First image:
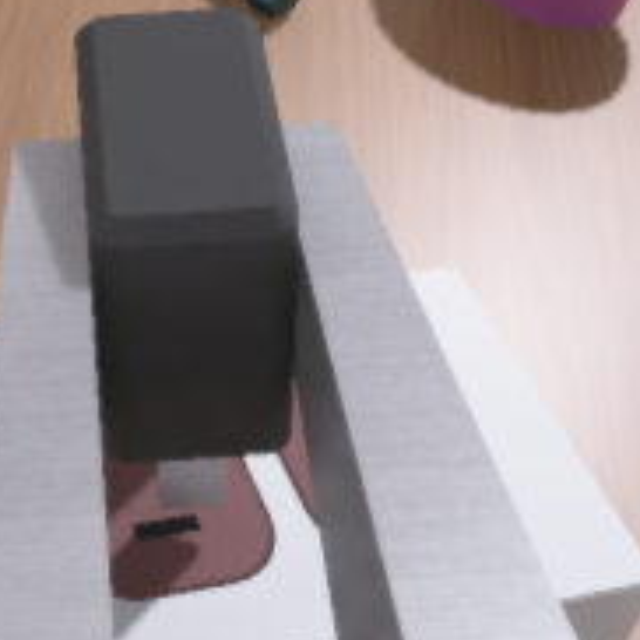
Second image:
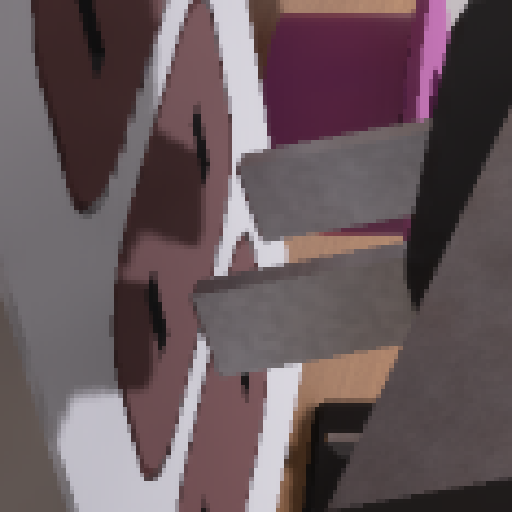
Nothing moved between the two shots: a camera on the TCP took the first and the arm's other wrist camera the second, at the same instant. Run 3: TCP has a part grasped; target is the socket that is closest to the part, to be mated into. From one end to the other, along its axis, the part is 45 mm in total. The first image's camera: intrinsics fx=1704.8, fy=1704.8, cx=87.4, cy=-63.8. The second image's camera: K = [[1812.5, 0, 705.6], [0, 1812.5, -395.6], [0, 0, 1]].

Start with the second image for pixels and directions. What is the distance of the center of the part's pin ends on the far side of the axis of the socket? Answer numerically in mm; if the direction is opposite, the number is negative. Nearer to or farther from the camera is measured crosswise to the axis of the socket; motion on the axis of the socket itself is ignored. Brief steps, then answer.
The second image: tip at (227, 261), socket at (179, 225)
The first image: tip at (186, 449), socket at (144, 473)
Let g be the gap along the axis, d the offset away from the second image's camera, and s the offset downward in the second image
s ≈ 2.2 mm
In the second image it looks 3.2 mm out along the axis: 0.97 g + 0.23 d = 3.2
In the first image it looks 3.5 mm out along the axis: 0.65 g + 0.71 d - 0.26 s = 3.5
Solving: g = 2.5 mm, d = 3.5 mm
Final answer: +3.5
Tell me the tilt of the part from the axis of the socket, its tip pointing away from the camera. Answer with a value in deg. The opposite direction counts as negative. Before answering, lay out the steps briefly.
If it were straight, the part would be seen about 78° from end-on
It's seen about 70° from end-on
Its back end leans 78 - 70 = 8° towards the camera, so its tip points away from the camera
Final answer: +8
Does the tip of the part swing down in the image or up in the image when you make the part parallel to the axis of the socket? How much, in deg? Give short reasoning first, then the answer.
Tip at (227, 261)
10 mm back along its center line: (376, 233)
If it were straight, that would be at (381, 262)
The difference has a component of 28.5 px up in the image
At about 16.32 px/mm, that's 28.5 / 16.32 = 1.7 mm
Its back end leans asin(1.7 / 10) = 10° that way, so its tip points down in the image
Final answer: up, 10°
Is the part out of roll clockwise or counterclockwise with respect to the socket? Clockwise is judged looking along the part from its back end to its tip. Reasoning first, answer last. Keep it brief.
Across its tip, its midline runs from (213, 222) to (240, 300)
Matched to the socket, that would run from (210, 232) to (243, 289)
So it's rolled about 16° clockwise
Final answer: clockwise
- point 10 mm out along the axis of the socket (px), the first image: (165, 405)
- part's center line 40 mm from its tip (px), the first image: (179, 145)
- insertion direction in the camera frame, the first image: [-0.18, 0.82, 0.55]
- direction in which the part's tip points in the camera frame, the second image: [-0.98, 0.20, 0.04]
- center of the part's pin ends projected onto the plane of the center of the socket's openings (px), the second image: (188, 261)
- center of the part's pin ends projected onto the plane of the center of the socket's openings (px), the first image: (180, 465)
